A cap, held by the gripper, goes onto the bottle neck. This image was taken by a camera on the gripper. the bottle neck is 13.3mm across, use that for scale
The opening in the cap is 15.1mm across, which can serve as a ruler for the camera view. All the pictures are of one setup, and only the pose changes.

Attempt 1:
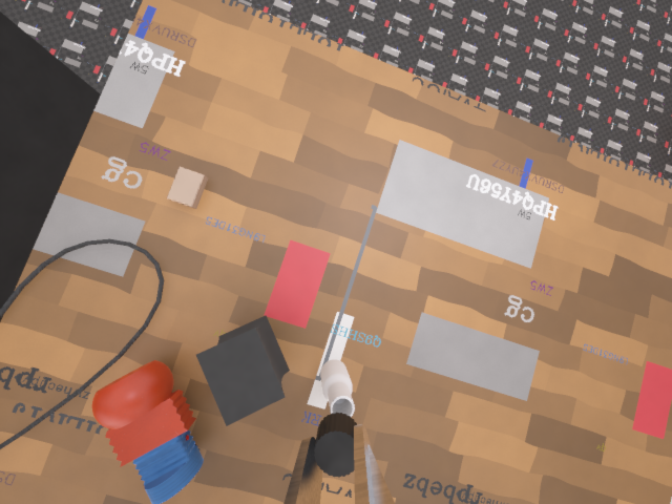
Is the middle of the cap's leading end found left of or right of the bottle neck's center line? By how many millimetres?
4 mm left

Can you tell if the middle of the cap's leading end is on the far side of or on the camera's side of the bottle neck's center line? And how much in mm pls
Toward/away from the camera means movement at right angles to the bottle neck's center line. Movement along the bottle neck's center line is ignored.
1 mm to the camera's side

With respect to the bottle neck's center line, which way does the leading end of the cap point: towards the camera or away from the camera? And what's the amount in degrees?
2° towards
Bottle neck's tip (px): (342, 408)
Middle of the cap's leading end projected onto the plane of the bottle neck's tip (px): (333, 408)
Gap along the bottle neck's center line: 20 mm

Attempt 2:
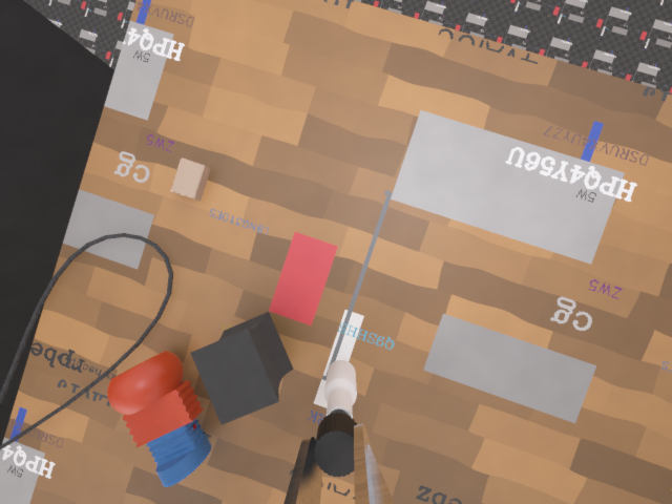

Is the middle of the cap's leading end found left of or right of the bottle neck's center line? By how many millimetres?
0 mm

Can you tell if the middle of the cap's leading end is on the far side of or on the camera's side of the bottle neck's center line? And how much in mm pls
0 mm

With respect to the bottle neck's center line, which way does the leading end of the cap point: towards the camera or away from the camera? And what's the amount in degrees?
0°
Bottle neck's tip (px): (339, 420)
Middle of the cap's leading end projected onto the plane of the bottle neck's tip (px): (339, 420)
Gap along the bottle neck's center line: 9 mm

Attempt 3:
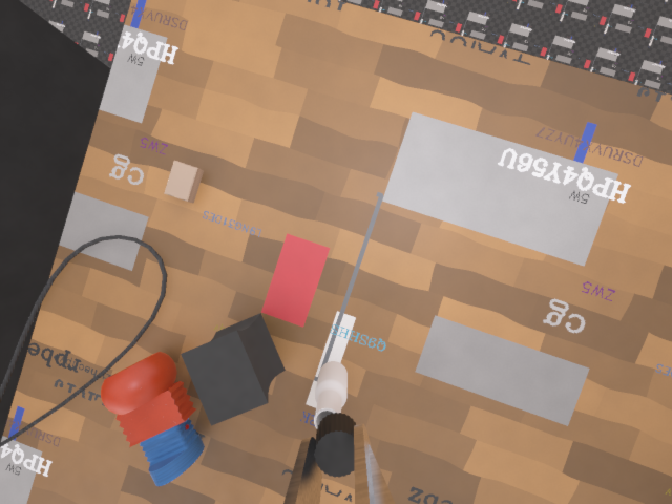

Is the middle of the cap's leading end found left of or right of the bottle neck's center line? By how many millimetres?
5 mm right

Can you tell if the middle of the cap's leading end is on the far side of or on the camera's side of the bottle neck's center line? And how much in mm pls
2 mm to the camera's side

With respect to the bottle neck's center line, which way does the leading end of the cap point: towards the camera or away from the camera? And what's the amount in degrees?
1° away
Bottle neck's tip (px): (327, 421)
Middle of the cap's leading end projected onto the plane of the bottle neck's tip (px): (338, 419)
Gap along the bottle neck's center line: 9 mm

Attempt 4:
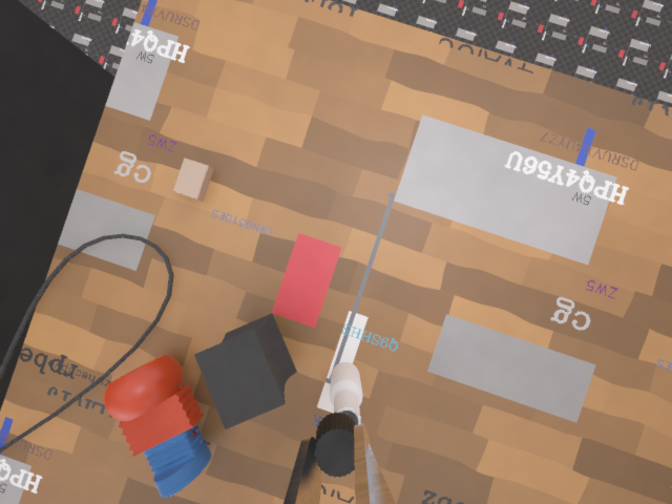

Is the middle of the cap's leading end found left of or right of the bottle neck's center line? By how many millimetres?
5 mm left

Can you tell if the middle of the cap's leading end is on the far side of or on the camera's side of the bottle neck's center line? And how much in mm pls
1 mm to the far side

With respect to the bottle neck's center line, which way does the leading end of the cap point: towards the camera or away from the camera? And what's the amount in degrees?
2° away
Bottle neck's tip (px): (347, 421)
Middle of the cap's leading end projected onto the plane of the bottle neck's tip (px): (337, 423)
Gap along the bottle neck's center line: 7 mm

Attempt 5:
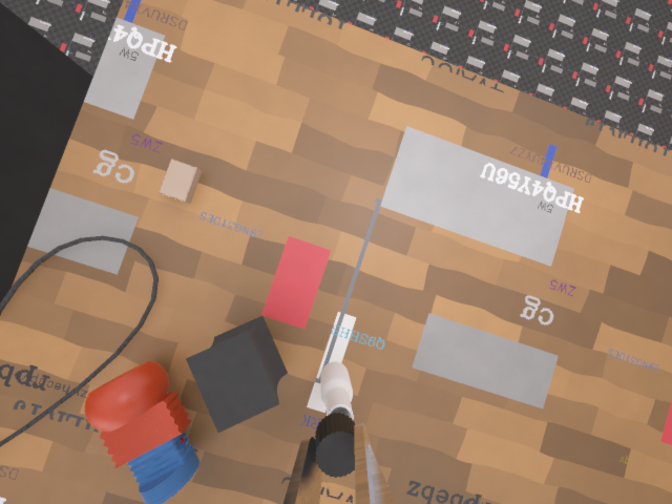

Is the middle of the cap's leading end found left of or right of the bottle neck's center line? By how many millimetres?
3 mm left

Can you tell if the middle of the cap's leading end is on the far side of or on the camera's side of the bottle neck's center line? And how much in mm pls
1 mm to the camera's side

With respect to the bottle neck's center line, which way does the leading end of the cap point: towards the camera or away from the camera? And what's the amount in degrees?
3° towards
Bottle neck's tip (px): (340, 418)
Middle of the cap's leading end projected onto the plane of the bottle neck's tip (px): (334, 417)
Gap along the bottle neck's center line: 12 mm

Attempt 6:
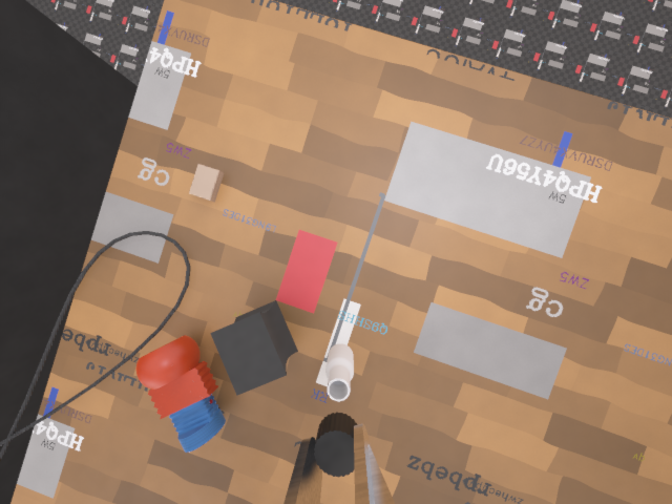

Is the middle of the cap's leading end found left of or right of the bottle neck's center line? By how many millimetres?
1 mm right

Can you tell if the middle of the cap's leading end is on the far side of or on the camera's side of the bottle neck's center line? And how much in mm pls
3 mm to the far side

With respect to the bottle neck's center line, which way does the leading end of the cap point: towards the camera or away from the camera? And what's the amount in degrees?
1° away
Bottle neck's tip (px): (338, 390)
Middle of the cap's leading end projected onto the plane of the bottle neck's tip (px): (340, 395)
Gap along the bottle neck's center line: 29 mm

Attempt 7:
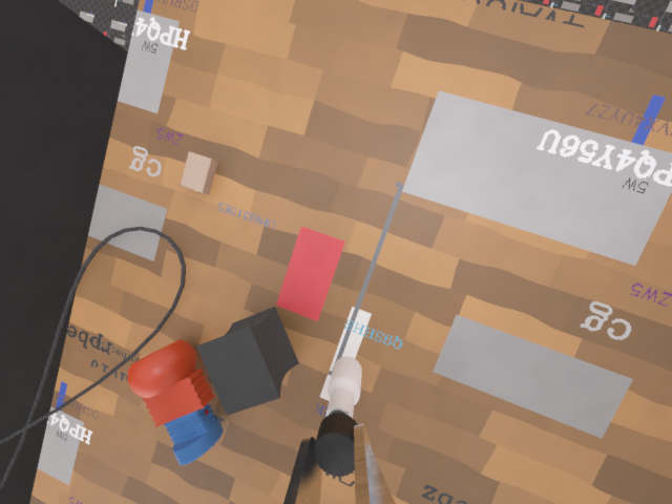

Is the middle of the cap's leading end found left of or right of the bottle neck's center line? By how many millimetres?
2 mm right

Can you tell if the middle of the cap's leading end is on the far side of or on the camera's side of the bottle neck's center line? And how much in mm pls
1 mm to the camera's side

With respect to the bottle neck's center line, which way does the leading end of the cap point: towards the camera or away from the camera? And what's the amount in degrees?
0°
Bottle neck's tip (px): (338, 420)
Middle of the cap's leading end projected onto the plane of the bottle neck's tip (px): (341, 420)
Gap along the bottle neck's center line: 8 mm

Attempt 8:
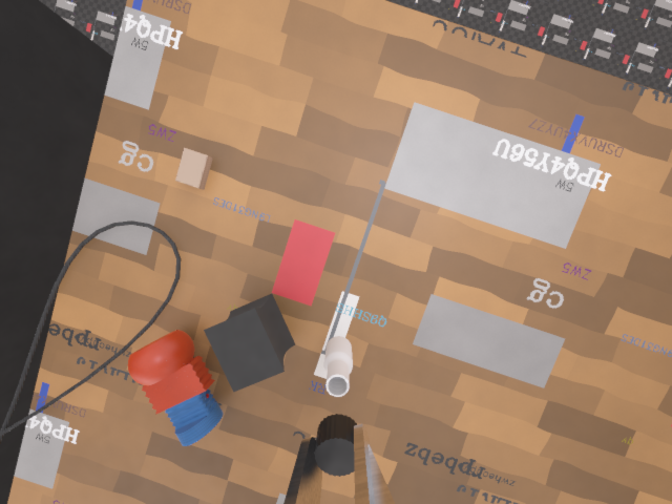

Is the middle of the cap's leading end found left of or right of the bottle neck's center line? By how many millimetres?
1 mm right

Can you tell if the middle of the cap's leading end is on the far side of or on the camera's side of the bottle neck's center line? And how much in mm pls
4 mm to the far side

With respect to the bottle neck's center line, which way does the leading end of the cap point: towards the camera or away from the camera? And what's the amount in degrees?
7° towards
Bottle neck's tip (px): (337, 386)
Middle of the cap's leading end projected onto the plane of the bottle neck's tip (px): (339, 393)
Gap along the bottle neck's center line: 27 mm
